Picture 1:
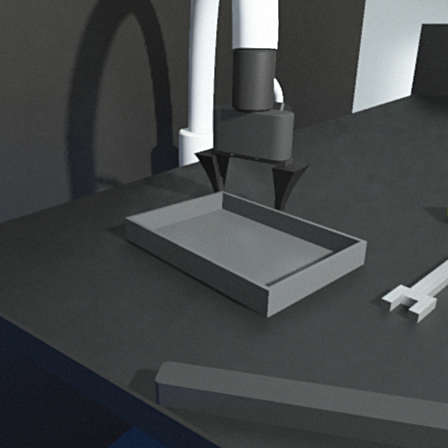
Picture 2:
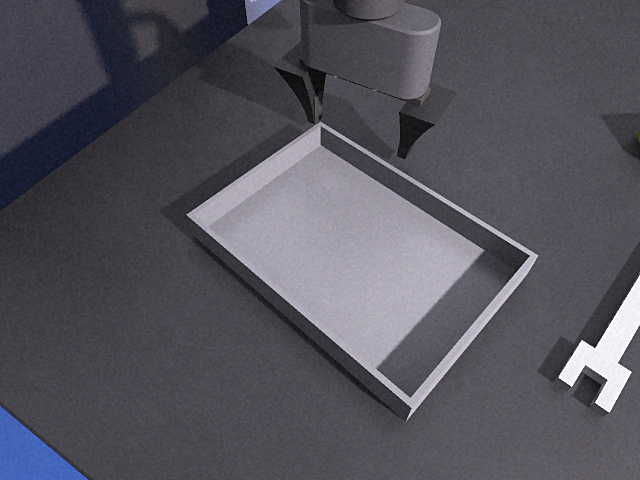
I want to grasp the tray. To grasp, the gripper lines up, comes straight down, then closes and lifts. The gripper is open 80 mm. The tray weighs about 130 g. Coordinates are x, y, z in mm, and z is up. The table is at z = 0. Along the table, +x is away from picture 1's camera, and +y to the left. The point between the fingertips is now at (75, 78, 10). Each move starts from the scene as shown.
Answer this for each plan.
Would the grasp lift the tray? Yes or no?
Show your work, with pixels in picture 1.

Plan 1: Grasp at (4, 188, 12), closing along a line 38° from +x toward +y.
Open fingertips: (135, 210) and (172, 232)
Their height above the table: 12 mm
Way in: clear.
The fingers overlap it by 12 mm from their tips.
Width at the pads: 4 mm
Once gripped, the pads press on it head-on.
Weight: about 130 g
Center of mass: (239, 245), 107 mm horizontally from the middle of where it's gripped
The pads can hold that.
Answer: Yes

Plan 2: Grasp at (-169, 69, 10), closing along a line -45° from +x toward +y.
Open fingertips: (239, 329) and (304, 290)
Their height above the table: 10 mm
Way in: a finger hits the tray at (303, 274).
Answer: No

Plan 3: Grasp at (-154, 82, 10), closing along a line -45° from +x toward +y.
Open fingertips: (221, 316) and (286, 281)
Their height above the table: 10 mm
Way in: clear.
The fingers overlap it by 14 mm from their tips.
Width at the pads: 3 mm
Once gripped, the pads press on it head-on.
Weight: about 130 g
Center of mass: (239, 245), 111 mm horizontally from the middle of where it's gripped
The pads can hold that.
Answer: Yes

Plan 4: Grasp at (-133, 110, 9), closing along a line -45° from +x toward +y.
Open fingertips: (185, 303) and (252, 270)
Their height above the table: 9 mm
Way in: clear.
The fingers overlap it by 16 mm from their tips.
Width at the pads: 4 mm
Once gripped, the pads press on it head-on.
Weight: about 130 g
Center of mass: (239, 245), 87 mm horizontally from the middle of where it's gripped
The pads can hold that.
Answer: Yes

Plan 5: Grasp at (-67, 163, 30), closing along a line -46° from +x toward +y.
Open fingertips: (132, 243) and (198, 221)
Their height above the table: 30 mm
Way in: clear.
Between the pads: nothing. They close 5 mm short of it.
Answer: No
